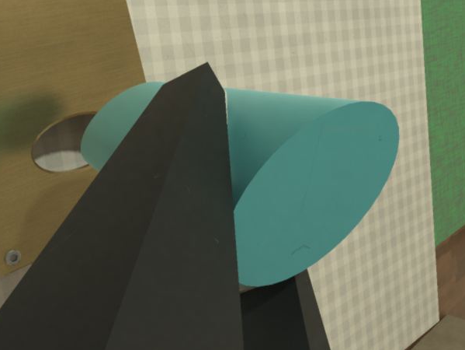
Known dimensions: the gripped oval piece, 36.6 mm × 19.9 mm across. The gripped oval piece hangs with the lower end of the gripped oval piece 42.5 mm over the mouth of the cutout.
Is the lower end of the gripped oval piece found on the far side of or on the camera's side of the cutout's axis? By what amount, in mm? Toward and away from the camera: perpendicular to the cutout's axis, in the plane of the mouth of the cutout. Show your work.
Tip at [130, 124], cutout at [80, 142]
Gap along the axis ≈ 42.5 mm
Pushed straight in, it lands at [74, 122]
Its miss has a component of 6.7 px towards the camera
Scale that way ≈ 2.46 px/mm
Offset = 6.7 / 2.46 = 2.7 mm
=> Camera's side, 2.7 mm

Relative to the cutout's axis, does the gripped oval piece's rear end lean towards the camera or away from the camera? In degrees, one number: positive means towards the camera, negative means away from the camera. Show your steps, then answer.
If it were straight, the gripped oval piece would be seen about 30° from end-on
It's seen about 18° from end-on
Its rear end leans 30 - 18 = 12° towards the camera, so its tip points away from the camera
=> 12

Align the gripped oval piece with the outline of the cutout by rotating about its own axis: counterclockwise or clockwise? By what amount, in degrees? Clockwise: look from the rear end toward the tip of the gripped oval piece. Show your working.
Across its tip, its midline runs from [85, 159] to [173, 90]
Matched to the cutout, that would run from [75, 139] to [182, 109]
So it's rolled about 22° counterclockwise
=> Clockwise, 22 degrees

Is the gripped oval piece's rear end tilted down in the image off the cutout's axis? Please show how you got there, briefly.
Tip at [130, 124]
50 mm back along its center line: [195, 147]
If it were straight, that would be at [236, 126]
The difference has a component of 23.5 px down in the image
At about 4.26 px/mm, that's 23.5 / 4.26 = 5.5 mm
Its rear end leans asin(5.5 / 50) = 6° that way, so its tip points up in the image
=> Yes

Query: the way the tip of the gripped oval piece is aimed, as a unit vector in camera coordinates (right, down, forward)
[-0.44, -0.14, 0.89]

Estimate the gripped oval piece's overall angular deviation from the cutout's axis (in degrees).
14 degrees
